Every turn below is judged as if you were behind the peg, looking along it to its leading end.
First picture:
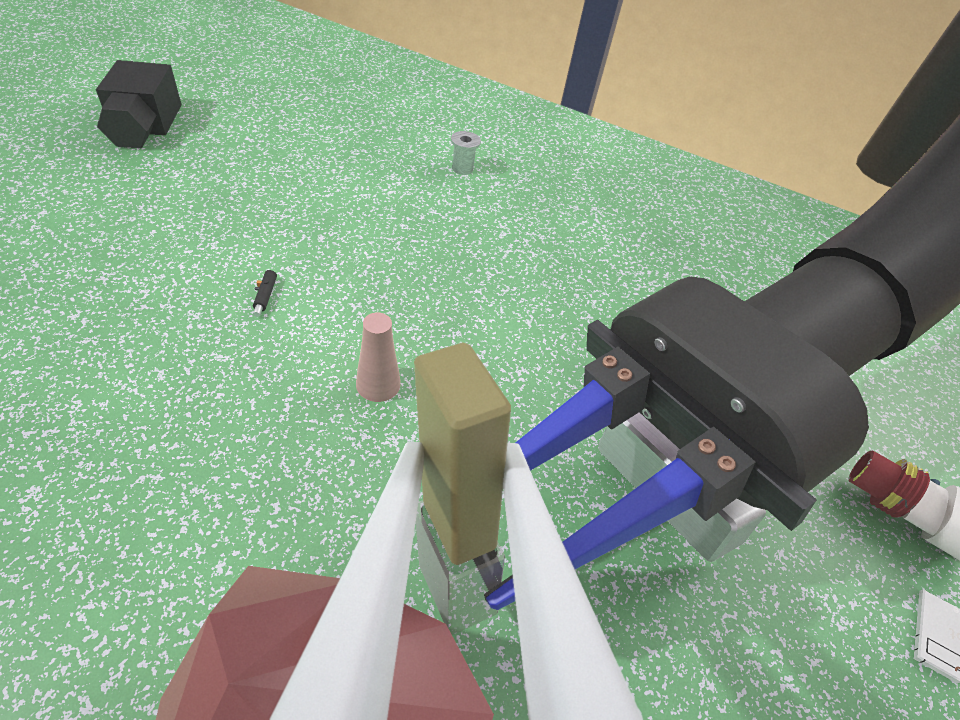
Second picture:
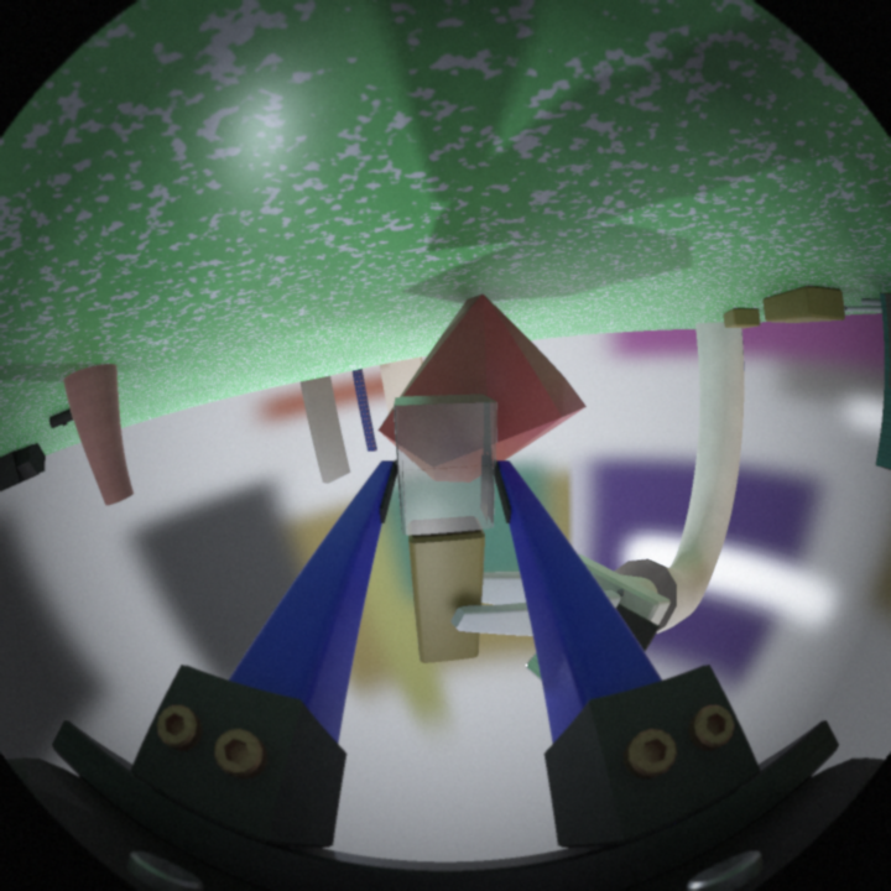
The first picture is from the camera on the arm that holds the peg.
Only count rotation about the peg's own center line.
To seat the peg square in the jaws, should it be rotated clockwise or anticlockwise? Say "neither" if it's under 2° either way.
Clockwise
